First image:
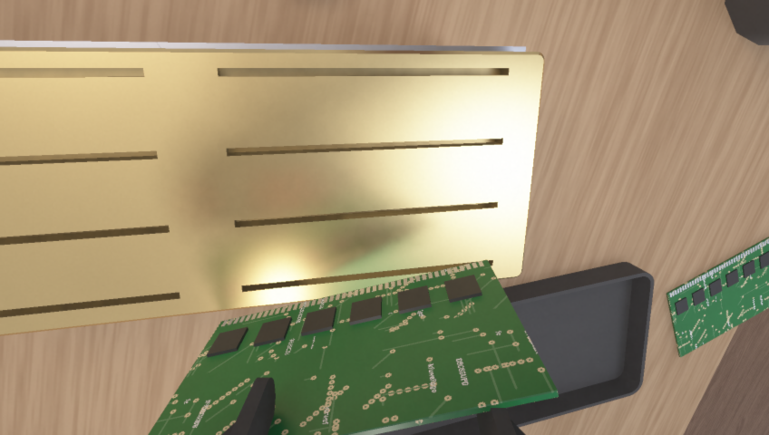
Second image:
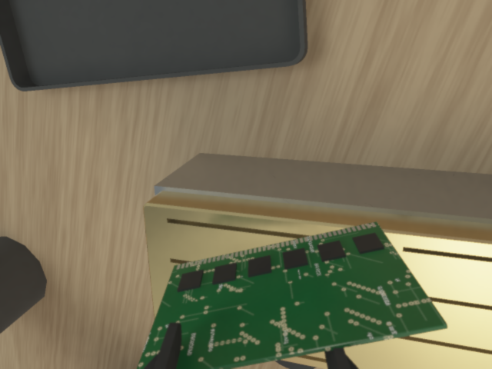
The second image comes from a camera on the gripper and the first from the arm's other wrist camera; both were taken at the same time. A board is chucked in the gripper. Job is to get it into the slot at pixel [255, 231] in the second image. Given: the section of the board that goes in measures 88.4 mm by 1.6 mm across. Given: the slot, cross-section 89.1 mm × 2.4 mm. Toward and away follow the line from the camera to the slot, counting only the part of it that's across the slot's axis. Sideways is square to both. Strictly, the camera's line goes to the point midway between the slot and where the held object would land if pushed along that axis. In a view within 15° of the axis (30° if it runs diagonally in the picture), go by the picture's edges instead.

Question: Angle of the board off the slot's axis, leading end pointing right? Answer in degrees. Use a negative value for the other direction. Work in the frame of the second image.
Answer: -13
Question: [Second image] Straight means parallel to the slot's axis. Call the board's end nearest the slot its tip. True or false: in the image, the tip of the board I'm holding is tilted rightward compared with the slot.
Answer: False
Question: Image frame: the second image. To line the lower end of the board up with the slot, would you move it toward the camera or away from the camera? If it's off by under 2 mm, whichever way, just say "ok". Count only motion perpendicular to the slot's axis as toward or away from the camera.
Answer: away
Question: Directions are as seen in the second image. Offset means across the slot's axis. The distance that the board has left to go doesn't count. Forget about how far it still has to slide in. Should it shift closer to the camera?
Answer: No
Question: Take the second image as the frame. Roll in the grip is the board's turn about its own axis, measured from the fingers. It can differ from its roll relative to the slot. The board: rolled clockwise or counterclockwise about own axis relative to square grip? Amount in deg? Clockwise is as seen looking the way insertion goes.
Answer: counterclockwise, 14°
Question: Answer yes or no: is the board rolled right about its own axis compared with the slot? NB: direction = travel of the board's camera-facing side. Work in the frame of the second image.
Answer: no
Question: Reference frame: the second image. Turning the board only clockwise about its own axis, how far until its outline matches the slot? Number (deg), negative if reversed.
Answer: 14
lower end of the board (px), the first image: (351, 292)
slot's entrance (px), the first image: (375, 275)
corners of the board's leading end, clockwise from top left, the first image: (227, 319), (480, 260), (481, 265), (229, 323)
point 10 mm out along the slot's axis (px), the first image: (381, 288)
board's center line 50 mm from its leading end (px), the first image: (335, 403)
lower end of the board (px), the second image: (273, 245)
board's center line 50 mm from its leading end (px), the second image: (280, 330)
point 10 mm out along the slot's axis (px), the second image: (250, 241)
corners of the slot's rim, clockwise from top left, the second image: (169, 218), (353, 240), (352, 245), (169, 223)
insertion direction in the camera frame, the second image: [0.25, -0.32, 0.91]
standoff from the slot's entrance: 10.8 mm
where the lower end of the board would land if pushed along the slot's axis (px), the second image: (277, 233)
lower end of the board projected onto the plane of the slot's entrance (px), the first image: (346, 278)
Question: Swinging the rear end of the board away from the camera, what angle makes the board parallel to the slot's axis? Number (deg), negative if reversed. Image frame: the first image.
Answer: 5
